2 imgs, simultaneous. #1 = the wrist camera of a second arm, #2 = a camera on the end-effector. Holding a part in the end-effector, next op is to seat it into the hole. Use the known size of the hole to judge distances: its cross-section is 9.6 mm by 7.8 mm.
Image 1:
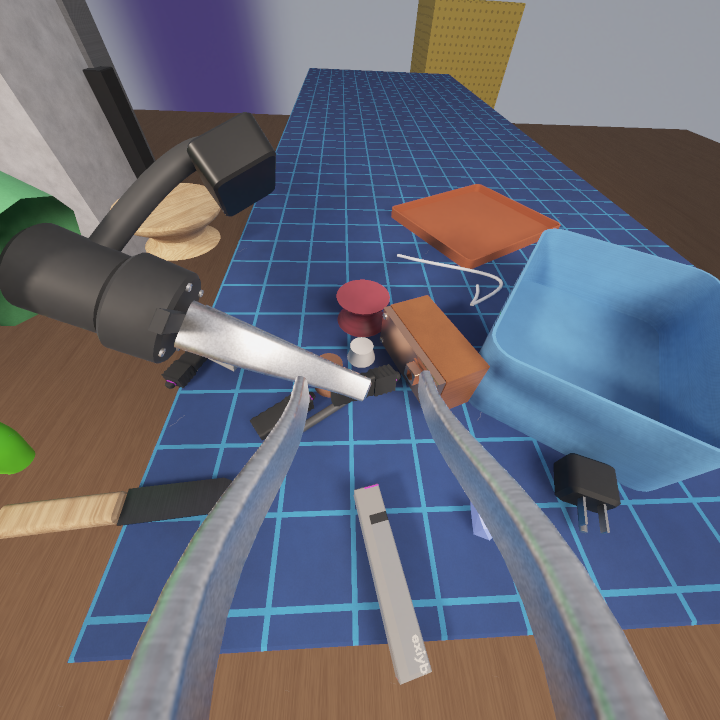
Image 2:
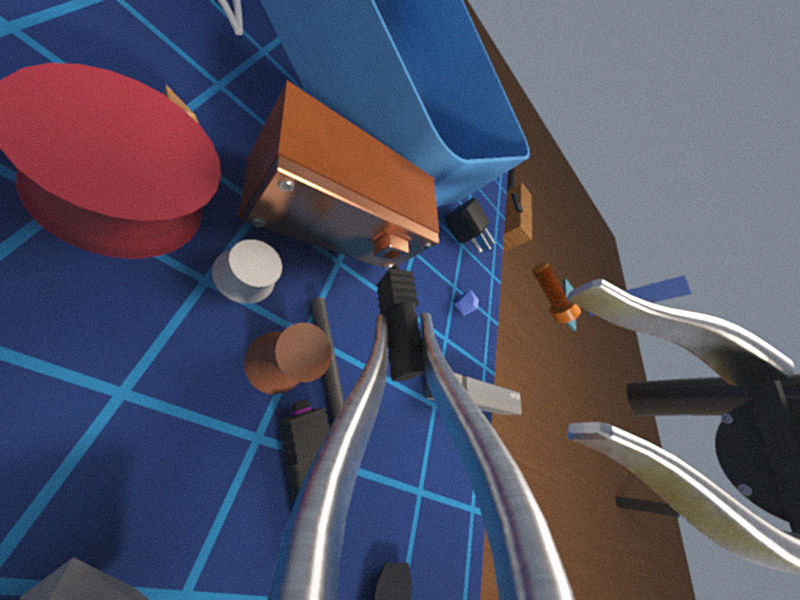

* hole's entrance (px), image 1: [408, 374]
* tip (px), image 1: [398, 375]
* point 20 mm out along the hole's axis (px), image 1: [386, 382]
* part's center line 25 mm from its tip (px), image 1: [370, 383]
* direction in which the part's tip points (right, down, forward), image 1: [0.90, -0.23, 0.37]
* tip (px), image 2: [392, 268]
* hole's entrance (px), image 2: [391, 254]
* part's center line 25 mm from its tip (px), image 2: [399, 313]
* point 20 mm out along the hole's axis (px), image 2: [392, 289]
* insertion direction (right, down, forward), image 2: [-0.04, -0.94, 0.34]
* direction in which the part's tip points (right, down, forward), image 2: [-0.13, -0.90, 0.41]
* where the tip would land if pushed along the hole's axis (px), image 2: [392, 252]
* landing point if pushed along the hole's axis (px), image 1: [408, 371]
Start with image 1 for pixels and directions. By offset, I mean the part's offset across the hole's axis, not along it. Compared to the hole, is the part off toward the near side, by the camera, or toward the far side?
Toward the near side, 1 mm.
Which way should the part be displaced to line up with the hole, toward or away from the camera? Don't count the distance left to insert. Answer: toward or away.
away
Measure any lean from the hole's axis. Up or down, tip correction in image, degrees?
Up 2°
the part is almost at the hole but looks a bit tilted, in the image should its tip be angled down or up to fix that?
its tip should be angled up.
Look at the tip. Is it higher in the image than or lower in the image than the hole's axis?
higher
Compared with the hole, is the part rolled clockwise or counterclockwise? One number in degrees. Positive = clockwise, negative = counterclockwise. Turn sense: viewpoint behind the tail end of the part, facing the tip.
-15
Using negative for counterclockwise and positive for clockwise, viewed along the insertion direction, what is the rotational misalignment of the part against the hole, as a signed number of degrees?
-15°
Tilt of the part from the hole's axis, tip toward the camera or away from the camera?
away
